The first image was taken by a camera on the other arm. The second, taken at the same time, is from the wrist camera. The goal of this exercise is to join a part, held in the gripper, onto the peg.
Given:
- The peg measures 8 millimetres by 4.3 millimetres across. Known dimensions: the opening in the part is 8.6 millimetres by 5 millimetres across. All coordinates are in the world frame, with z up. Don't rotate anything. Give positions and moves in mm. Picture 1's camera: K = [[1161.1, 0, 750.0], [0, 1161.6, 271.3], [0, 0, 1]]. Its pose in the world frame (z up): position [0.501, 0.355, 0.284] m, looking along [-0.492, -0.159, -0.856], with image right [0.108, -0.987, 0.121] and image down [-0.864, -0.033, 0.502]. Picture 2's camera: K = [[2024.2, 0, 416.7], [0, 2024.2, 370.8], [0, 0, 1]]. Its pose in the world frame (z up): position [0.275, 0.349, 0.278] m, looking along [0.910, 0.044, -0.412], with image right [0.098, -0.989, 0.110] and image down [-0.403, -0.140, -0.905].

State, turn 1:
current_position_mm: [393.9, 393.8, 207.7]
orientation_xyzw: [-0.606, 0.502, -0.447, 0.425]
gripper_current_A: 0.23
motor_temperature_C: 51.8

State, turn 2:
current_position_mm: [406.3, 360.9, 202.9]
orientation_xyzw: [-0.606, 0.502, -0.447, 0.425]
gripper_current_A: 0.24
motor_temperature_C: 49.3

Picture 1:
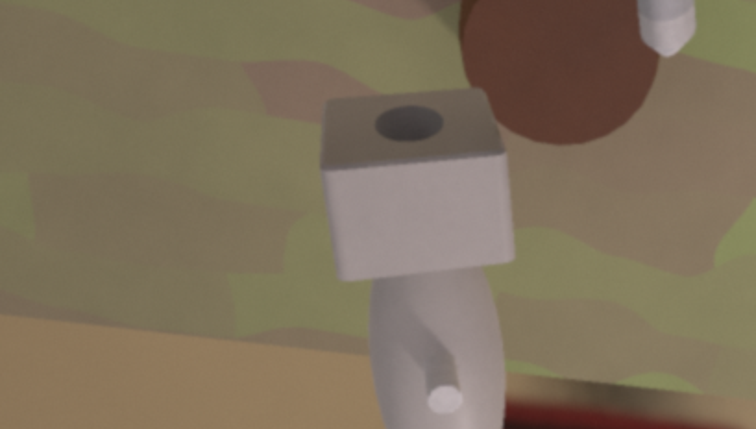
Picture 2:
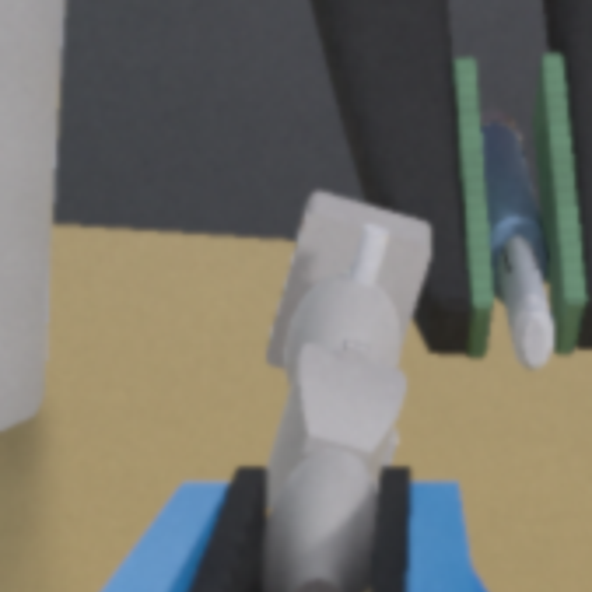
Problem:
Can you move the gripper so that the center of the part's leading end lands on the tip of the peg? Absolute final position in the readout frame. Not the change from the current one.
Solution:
[411.7, 341.5, 196.6]

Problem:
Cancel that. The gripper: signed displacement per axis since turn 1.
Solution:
[12.4, -32.9, -4.8]

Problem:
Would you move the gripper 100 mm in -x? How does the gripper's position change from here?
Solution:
[-100.0, 0.0, 0.0]
